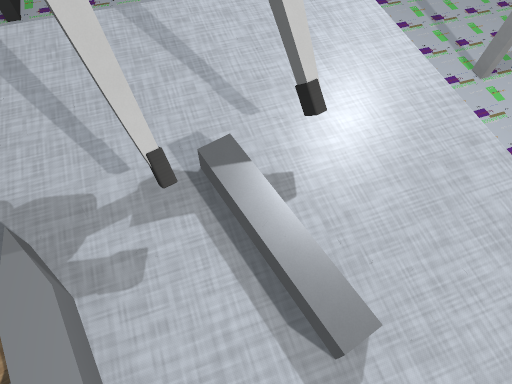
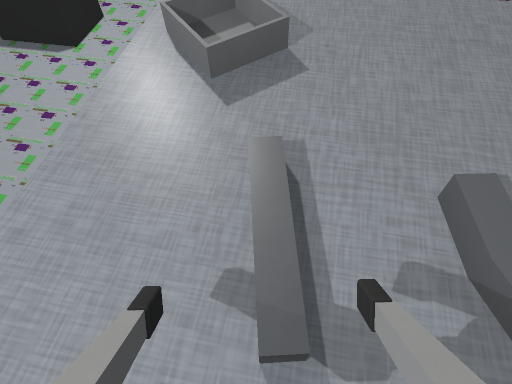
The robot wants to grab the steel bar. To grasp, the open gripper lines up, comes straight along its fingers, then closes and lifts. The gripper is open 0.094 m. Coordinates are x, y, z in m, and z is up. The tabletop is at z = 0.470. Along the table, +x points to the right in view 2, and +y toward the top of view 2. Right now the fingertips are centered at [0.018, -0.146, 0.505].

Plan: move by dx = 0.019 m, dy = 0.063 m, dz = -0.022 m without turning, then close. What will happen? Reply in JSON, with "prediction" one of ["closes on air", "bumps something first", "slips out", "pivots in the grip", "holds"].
{"prediction": "holds"}

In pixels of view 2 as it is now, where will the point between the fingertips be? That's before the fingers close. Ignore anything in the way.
[288, 210]

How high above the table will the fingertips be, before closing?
0.012 m
